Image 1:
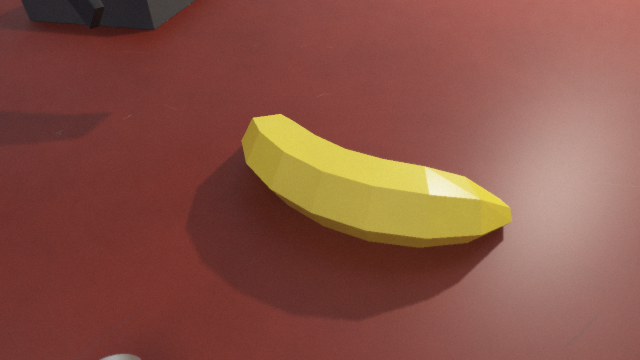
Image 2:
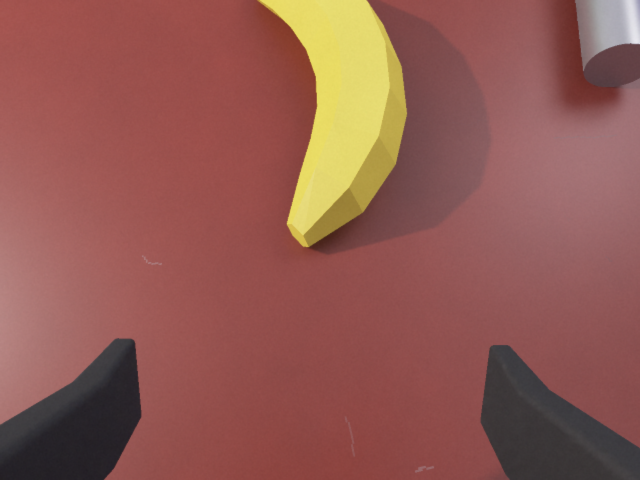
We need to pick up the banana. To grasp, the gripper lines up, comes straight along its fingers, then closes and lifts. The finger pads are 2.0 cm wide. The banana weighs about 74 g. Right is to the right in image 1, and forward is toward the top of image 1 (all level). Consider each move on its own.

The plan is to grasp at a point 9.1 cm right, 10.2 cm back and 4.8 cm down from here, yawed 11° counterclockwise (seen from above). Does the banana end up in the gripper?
Yes

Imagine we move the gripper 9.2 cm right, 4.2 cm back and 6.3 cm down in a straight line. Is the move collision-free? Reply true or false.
false

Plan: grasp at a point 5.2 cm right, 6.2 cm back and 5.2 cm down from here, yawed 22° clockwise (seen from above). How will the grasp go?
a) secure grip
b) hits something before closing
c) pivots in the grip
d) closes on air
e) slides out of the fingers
a

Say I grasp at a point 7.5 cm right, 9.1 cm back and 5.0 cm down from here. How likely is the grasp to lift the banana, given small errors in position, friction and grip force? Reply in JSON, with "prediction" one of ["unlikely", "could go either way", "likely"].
{"prediction": "likely"}

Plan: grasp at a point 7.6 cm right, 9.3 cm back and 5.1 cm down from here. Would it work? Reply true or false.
true

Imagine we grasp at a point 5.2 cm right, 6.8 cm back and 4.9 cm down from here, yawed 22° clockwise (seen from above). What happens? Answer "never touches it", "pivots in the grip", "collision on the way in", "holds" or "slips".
holds
